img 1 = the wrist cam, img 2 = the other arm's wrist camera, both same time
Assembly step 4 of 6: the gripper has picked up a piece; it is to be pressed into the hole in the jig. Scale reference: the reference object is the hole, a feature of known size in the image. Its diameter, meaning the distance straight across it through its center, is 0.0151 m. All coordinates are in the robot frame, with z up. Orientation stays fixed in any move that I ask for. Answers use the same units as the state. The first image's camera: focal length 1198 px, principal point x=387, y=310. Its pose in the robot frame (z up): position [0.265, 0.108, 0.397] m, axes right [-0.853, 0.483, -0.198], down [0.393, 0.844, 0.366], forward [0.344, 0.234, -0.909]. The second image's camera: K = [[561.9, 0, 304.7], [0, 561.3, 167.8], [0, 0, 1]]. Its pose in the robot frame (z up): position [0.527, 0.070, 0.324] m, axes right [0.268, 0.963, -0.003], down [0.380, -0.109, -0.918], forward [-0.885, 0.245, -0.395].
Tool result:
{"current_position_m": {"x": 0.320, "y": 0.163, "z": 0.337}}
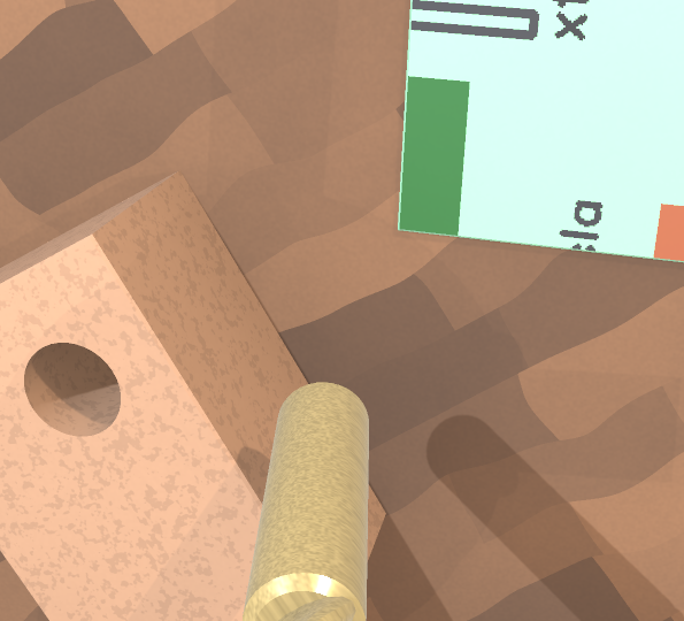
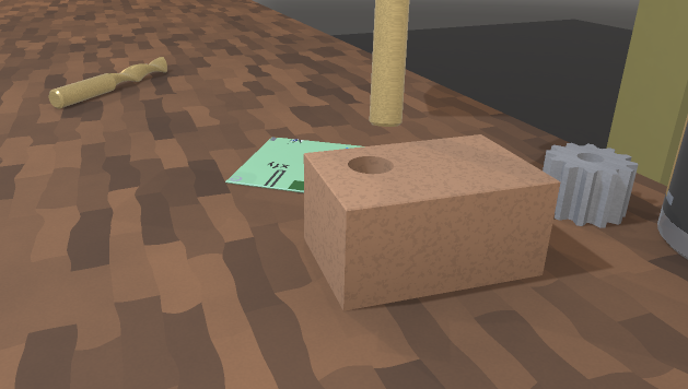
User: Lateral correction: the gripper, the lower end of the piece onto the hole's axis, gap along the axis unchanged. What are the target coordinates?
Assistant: {"x": 0.353, "y": 0.144, "z": 0.337}
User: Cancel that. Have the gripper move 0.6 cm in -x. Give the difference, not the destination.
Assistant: {"x": -0.006, "y": 0.000, "z": 0.000}
